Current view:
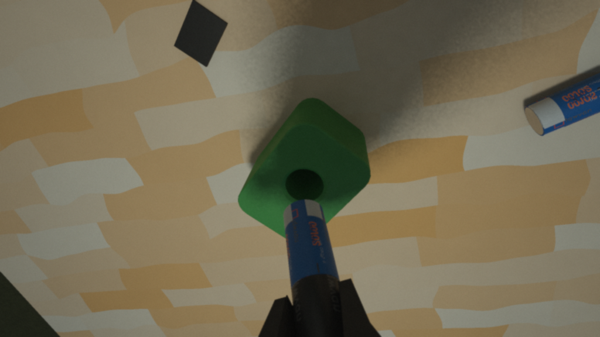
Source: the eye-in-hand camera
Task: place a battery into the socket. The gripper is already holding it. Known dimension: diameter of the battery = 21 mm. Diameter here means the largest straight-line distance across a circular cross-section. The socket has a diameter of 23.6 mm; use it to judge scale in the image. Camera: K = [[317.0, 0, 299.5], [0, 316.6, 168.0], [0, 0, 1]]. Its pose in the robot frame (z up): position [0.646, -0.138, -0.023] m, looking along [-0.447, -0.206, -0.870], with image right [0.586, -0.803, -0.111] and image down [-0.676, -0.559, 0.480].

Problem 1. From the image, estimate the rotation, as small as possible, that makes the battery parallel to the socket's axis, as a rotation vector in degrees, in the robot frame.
[-17, 0, 0]
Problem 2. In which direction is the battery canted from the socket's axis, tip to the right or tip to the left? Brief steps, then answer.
Tip at (303, 213)
50 mm back along its center line: (318, 304)
If it were straight, that would be at (290, 291)
The difference has a component of 31.5 px to the right
At about 2.54 px/mm, that's 31.5 / 2.54 = 12.4 mm
Its back end leans asin(12.4 / 50) = 14° that way, so its tip points to the left
So: Left
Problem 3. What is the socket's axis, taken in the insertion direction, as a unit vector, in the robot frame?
[0.00, 0.00, -1.00]
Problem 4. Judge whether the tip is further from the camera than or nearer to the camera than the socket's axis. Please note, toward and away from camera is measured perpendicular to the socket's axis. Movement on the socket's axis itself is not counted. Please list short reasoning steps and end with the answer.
Tip at (303, 213), socket at (304, 187)
Gap along the axis ≈ 28.6 mm
Pushed straight in, it lands at (308, 184)
Its miss has a component of 3.4 px nearer to the camera
Scale that way ≈ 1.4 px/mm
Offset = 3.4 / 1.4 = 2.4 mm
So: Nearer
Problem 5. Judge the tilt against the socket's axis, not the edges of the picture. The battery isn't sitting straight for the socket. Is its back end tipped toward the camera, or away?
Away
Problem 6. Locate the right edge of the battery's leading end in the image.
(322, 213)
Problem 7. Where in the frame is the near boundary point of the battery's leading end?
(306, 199)
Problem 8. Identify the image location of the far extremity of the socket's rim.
(301, 203)
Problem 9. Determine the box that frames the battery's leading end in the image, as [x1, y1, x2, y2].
[283, 199, 322, 226]
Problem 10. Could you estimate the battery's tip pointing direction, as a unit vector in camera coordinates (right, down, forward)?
[-0.12, -0.63, 0.77]
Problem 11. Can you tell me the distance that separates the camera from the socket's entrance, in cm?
19.3 cm
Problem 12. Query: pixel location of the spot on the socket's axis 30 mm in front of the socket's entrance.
(298, 217)
